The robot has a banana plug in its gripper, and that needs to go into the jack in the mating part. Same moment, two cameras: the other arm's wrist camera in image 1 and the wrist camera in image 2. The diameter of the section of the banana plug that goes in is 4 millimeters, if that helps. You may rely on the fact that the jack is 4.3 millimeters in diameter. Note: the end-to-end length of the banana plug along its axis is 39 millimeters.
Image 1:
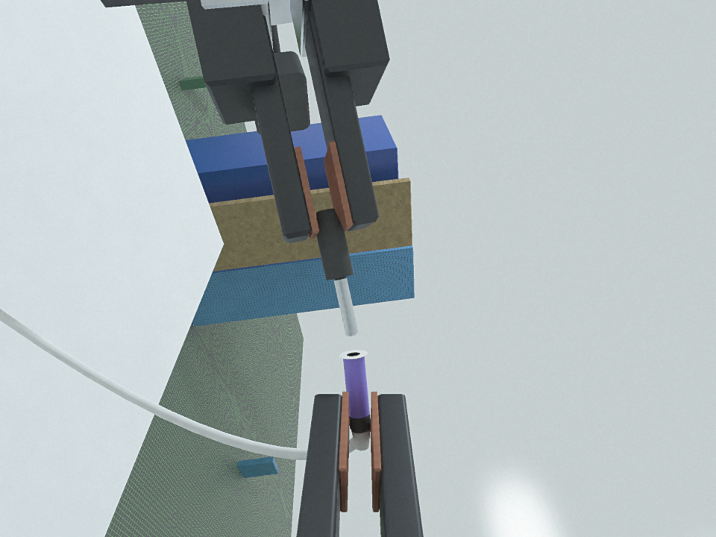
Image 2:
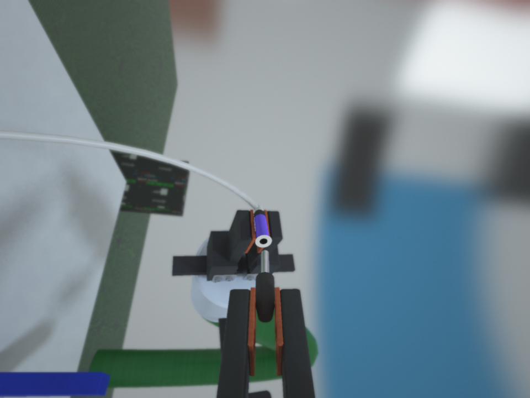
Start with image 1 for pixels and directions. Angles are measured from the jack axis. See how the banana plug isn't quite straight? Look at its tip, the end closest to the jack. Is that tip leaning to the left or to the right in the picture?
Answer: Right

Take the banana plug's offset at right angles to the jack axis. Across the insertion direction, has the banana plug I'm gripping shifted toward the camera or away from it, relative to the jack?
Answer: It has shifted toward the camera.

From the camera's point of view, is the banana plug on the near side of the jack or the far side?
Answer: The near side.

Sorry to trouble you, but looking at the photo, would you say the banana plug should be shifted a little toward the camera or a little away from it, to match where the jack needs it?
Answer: away

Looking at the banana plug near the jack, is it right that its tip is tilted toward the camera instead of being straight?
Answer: Yes
